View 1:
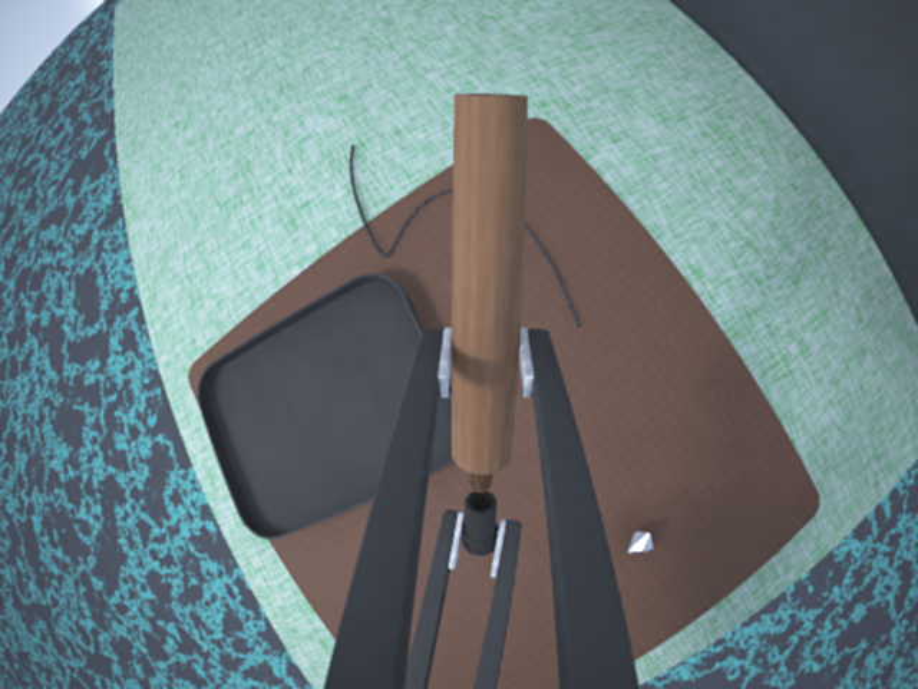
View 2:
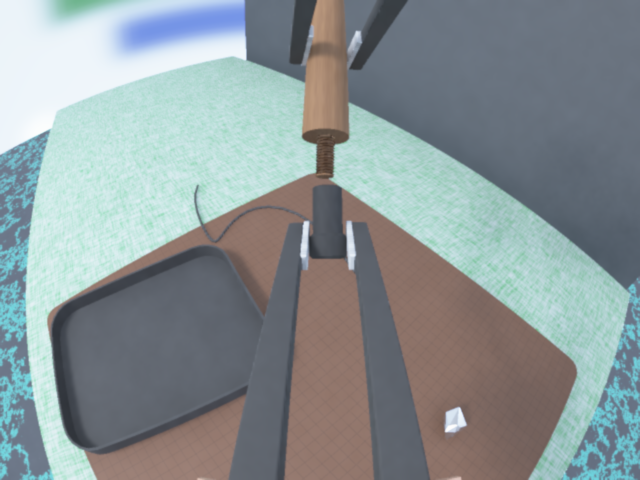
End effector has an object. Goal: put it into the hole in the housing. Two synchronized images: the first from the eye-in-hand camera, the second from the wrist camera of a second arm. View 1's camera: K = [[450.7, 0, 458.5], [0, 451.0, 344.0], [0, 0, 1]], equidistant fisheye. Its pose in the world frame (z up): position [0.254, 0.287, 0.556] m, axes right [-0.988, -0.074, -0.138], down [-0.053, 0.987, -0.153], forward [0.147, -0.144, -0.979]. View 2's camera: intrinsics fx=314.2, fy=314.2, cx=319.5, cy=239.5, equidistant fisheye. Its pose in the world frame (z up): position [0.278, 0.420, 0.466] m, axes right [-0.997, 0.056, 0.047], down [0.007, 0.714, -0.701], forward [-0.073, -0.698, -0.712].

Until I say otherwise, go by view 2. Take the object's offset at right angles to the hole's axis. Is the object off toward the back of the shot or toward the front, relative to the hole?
Toward the back
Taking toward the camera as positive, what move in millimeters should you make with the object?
4 mm
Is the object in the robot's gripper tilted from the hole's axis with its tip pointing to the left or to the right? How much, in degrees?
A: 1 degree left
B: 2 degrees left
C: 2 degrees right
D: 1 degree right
B
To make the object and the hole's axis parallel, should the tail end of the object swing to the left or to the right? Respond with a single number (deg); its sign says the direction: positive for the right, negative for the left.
-2
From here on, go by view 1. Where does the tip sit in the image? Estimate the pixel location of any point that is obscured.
[480, 483]
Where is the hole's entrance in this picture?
[480, 501]
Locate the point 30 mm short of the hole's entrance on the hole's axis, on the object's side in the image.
[480, 444]
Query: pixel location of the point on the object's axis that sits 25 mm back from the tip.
[482, 435]
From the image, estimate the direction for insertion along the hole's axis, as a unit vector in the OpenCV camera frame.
[0.04, 0.84, 0.54]
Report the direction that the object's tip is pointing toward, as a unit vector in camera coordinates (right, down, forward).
[0.01, 0.83, 0.56]
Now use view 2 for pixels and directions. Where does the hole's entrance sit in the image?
[327, 187]
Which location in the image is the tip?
[324, 176]
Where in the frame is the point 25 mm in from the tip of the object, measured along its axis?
[325, 121]
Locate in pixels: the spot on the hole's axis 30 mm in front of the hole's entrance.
[326, 118]
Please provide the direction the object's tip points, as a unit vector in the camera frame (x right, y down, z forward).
[-0.02, 1.00, -0.04]
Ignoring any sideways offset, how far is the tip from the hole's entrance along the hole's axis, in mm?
5 mm
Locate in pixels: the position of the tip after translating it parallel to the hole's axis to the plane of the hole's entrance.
[325, 189]
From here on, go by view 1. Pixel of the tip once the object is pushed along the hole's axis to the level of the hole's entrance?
[480, 492]
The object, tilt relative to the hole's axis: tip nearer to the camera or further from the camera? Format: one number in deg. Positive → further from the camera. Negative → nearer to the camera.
1
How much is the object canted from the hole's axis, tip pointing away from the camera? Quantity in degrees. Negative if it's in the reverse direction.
1
